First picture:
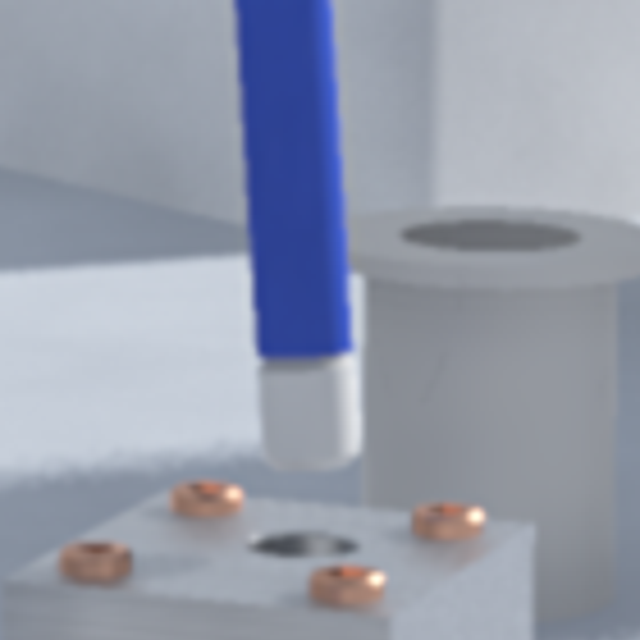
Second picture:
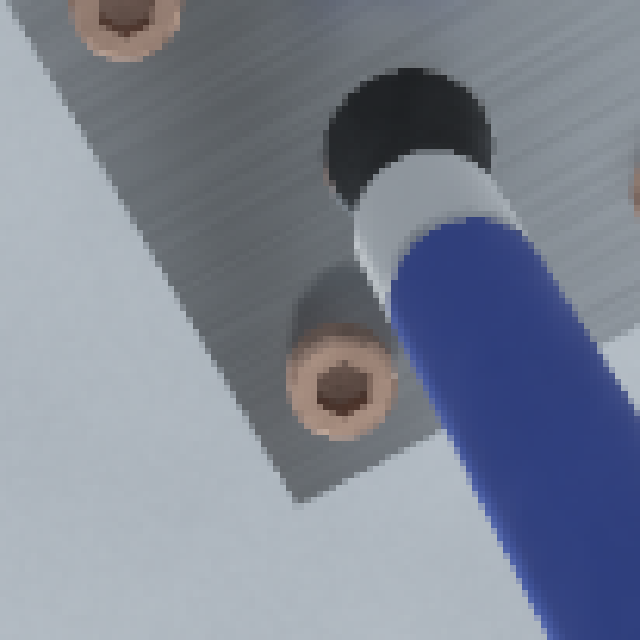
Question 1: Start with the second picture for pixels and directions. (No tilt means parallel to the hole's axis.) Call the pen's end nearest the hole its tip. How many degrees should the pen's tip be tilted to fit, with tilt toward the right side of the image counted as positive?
6°
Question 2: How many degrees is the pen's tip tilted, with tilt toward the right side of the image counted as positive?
-6°
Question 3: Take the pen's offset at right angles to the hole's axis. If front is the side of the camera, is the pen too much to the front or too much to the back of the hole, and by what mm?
Too much to the back, 0.8 mm.
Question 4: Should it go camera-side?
Yes.
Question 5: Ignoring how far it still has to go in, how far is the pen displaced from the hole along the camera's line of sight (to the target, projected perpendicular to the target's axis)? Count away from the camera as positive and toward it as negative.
+0.8 mm
